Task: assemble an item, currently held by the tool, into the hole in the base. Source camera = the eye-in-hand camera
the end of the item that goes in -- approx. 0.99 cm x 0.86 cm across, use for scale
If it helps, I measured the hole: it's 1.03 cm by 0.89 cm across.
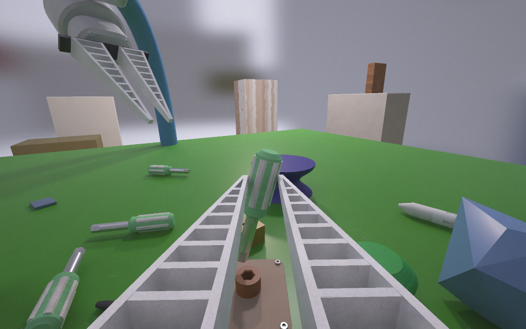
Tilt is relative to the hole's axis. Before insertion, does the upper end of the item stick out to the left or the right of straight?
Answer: right
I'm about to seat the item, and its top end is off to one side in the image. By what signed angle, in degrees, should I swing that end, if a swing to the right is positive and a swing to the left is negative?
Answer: -15°
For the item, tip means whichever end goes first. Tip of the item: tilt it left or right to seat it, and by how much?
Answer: Right by 15°
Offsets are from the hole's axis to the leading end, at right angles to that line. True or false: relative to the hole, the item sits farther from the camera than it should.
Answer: True
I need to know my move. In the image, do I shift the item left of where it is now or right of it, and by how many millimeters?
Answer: Right of it, 4.6 mm
